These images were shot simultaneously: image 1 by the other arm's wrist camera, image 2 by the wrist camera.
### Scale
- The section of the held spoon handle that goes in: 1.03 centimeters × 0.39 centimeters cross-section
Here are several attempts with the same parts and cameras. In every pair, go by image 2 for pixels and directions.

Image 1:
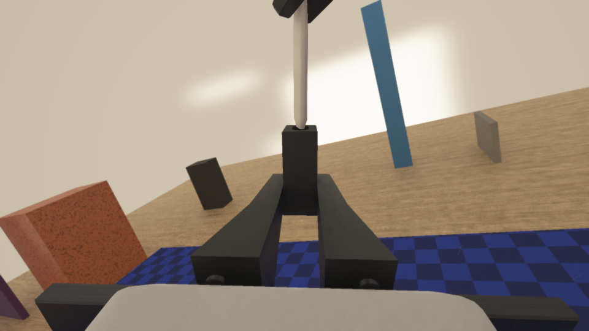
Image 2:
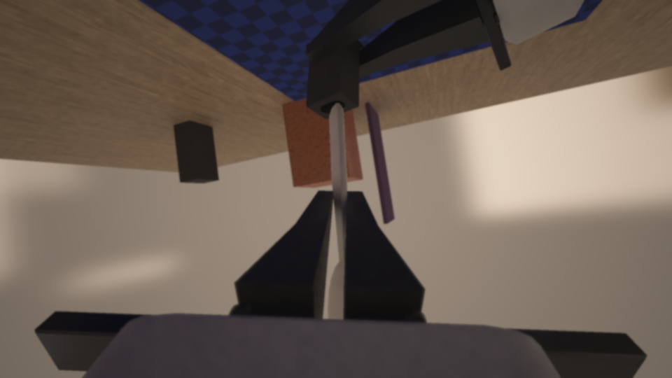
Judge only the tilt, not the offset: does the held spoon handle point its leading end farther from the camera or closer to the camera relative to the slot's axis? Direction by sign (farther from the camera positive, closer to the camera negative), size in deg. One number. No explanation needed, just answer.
4
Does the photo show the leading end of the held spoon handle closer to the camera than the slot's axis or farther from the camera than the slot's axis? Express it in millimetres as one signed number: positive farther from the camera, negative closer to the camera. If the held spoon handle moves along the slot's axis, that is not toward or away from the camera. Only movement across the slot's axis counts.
-1.5
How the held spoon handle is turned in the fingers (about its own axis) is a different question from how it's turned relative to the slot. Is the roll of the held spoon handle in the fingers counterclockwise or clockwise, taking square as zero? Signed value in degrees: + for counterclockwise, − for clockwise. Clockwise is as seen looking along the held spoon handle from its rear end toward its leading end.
-31
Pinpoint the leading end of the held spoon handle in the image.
x=335, y=106
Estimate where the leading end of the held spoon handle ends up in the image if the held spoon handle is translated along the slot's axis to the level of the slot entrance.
x=335, y=105
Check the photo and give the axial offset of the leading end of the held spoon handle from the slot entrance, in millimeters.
0.4

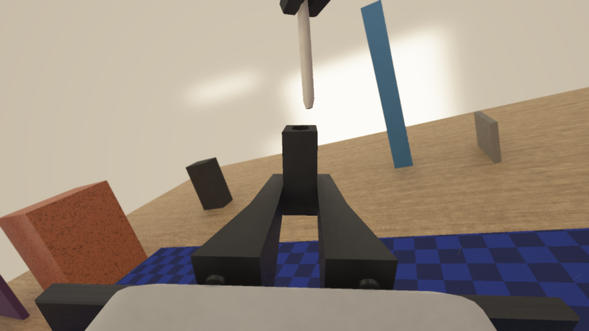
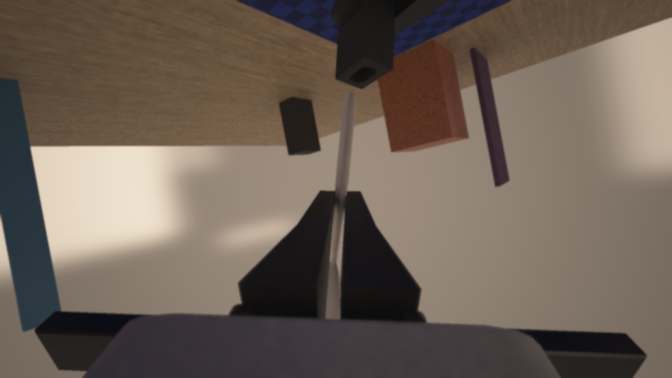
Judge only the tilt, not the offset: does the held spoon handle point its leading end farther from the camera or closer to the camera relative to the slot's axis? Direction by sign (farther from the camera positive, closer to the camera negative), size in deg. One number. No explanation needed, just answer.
-11
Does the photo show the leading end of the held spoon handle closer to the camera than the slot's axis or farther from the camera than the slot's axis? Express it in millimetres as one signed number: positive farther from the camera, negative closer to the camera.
0.2
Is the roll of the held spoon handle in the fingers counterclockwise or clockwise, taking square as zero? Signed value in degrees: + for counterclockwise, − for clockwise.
-19
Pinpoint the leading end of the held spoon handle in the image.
x=350, y=93
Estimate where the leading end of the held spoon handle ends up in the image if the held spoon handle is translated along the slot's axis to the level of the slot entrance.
x=351, y=75
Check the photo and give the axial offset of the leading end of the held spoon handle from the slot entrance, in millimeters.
8.8

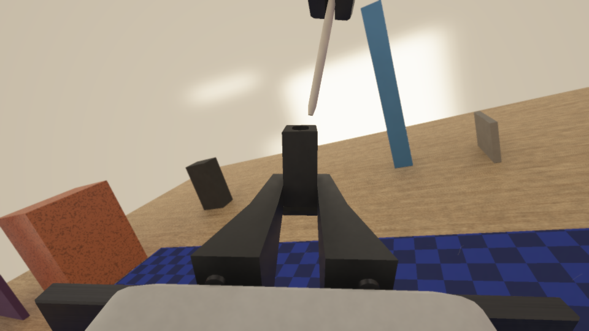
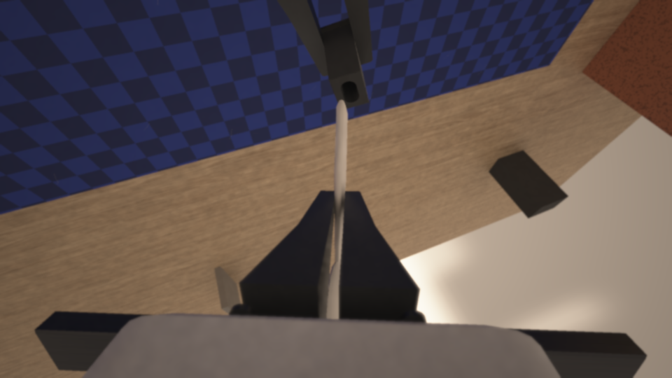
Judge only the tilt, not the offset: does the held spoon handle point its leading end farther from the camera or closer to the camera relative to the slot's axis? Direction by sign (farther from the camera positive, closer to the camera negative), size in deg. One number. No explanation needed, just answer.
-11
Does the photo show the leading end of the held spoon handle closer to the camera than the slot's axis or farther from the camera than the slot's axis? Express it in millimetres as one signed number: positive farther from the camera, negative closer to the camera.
0.5
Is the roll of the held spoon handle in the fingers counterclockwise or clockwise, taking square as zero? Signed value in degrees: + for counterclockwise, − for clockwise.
13
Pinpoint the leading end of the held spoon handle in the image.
x=342, y=103
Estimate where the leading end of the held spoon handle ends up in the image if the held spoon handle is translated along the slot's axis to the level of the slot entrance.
x=341, y=94
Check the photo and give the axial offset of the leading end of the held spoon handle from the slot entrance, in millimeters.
5.9

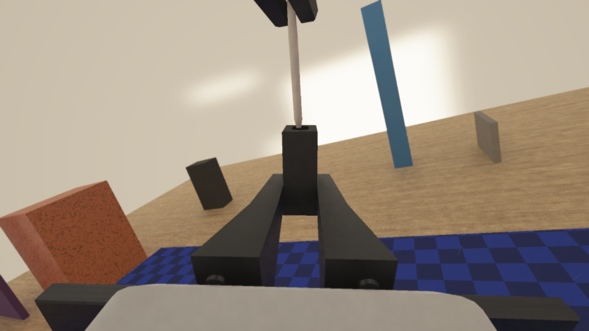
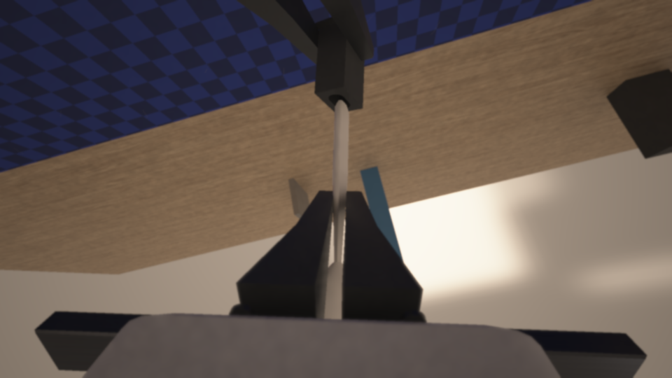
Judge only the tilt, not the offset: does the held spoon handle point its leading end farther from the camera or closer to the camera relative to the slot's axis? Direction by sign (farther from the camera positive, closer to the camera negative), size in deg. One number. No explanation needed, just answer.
4
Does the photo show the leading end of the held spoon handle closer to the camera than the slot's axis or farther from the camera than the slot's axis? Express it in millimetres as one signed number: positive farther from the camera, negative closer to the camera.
0.8
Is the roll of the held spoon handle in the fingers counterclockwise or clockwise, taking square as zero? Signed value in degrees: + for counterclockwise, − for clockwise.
27
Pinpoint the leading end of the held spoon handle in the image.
x=342, y=103
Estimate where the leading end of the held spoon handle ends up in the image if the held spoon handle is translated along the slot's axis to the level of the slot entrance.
x=342, y=102
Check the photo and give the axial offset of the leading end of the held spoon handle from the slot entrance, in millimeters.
0.3

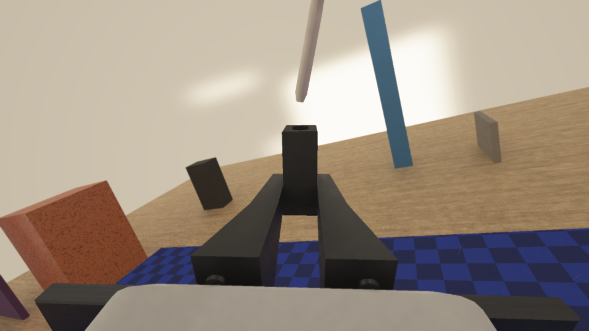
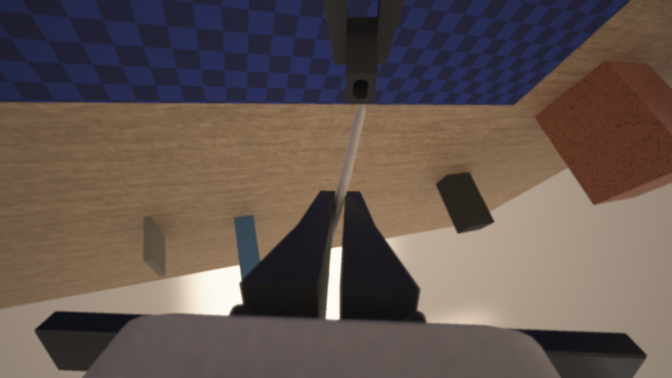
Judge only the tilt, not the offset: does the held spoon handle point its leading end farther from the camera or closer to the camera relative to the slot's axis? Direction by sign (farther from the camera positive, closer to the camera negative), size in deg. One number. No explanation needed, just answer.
-3
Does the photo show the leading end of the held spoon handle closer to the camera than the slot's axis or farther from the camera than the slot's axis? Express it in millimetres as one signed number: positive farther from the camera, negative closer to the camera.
0.1
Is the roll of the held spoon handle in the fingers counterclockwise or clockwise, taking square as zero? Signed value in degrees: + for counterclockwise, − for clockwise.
-14
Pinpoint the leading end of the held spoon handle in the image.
x=361, y=108
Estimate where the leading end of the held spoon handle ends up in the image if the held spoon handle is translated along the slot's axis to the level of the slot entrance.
x=361, y=89
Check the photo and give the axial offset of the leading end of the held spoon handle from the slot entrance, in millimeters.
11.9
